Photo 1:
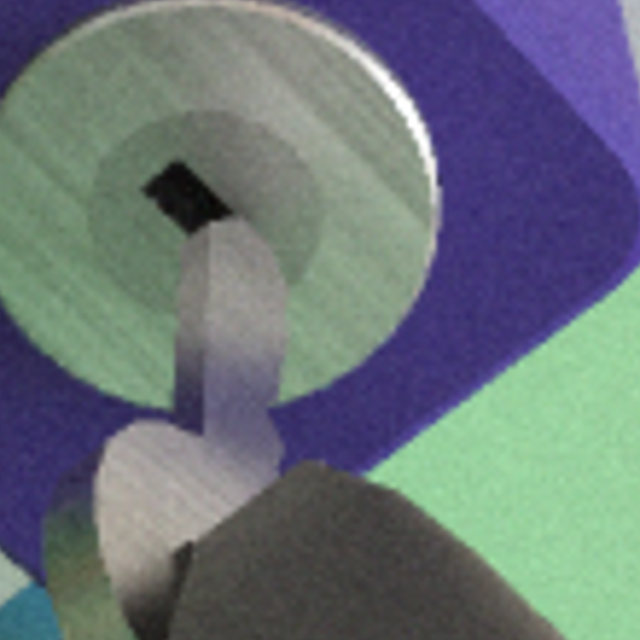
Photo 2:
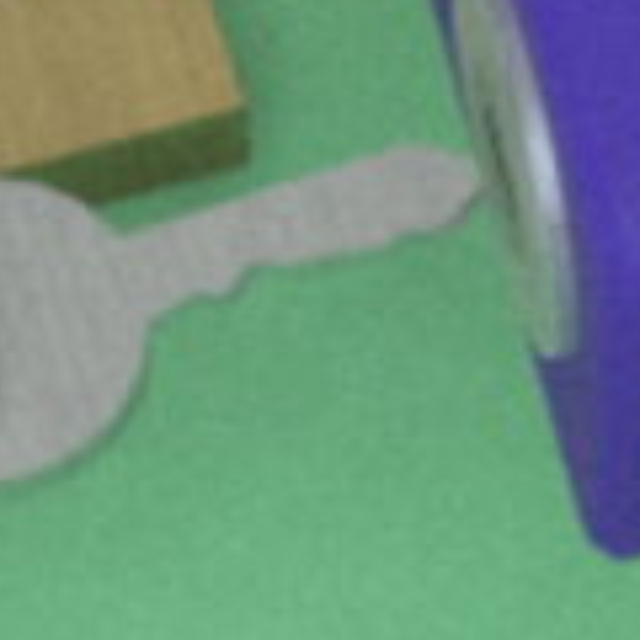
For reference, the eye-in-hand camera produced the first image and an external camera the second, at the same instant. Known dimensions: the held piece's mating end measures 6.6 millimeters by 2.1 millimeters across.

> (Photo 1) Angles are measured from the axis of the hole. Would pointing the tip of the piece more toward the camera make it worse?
Yes

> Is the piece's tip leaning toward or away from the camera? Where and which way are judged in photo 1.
It's leaning toward the camera.

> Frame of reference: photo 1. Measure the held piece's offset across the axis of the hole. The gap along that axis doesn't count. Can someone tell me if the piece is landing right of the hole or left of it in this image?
It's landing right of it.

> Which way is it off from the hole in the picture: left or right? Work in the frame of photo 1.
Right
